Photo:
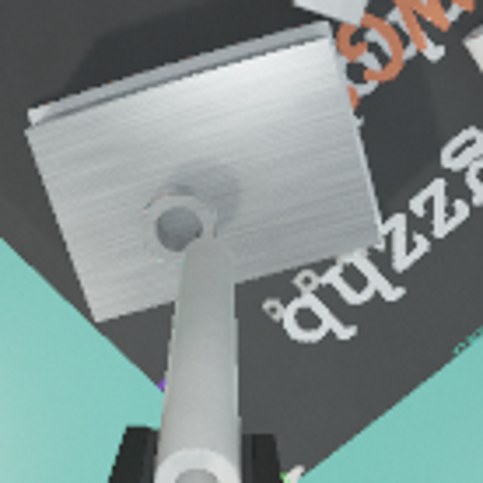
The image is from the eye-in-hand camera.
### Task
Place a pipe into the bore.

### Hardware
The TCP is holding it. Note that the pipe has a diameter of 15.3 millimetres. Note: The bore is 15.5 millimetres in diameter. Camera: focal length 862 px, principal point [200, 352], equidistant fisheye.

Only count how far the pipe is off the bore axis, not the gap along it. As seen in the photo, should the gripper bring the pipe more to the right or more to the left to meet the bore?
It should bring it more to the left.
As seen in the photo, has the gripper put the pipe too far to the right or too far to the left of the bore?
It has put it too far to the right.
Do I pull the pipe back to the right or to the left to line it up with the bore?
left
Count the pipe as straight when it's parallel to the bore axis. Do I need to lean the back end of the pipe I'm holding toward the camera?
Yes.
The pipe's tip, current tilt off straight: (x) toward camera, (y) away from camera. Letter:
x
